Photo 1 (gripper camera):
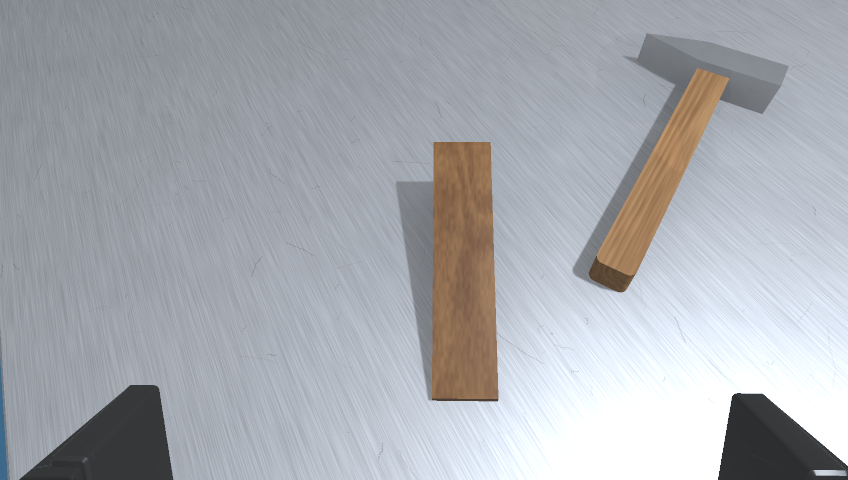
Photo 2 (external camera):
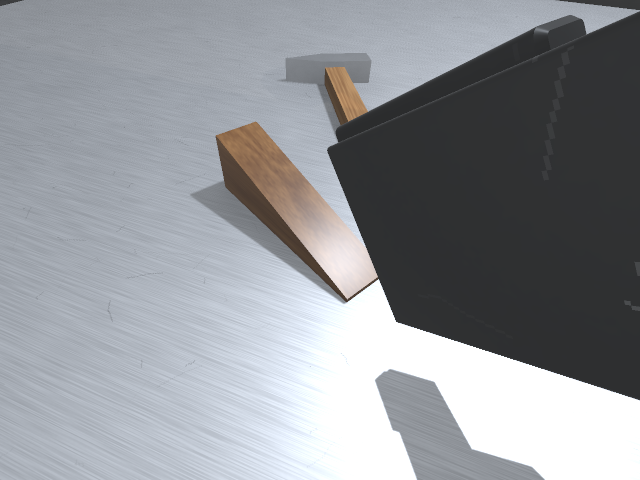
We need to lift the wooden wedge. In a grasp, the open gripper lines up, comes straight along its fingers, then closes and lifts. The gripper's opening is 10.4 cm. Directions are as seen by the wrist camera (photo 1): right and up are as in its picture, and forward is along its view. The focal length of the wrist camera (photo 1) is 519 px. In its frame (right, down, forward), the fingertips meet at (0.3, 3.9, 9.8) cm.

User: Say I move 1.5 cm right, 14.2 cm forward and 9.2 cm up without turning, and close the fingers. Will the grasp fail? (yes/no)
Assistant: yes

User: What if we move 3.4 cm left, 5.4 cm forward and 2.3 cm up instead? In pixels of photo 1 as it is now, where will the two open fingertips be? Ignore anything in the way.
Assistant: (142, 292) and (496, 295)
